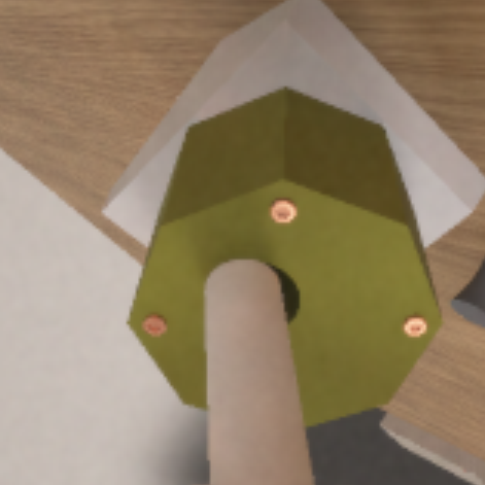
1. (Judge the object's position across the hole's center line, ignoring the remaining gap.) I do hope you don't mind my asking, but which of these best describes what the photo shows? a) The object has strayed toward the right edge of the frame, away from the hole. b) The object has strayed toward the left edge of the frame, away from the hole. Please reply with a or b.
b
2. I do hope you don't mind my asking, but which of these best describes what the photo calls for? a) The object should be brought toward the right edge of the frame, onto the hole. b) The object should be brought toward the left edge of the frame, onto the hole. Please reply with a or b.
a
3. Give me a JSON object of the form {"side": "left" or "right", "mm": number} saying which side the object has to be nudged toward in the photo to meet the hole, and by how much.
{"side": "right", "mm": 3.4}
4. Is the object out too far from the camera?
No
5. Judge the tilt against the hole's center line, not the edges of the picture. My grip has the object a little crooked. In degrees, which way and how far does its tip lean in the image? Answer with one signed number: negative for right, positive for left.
6°
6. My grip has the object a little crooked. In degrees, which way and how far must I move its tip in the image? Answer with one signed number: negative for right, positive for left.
-6°
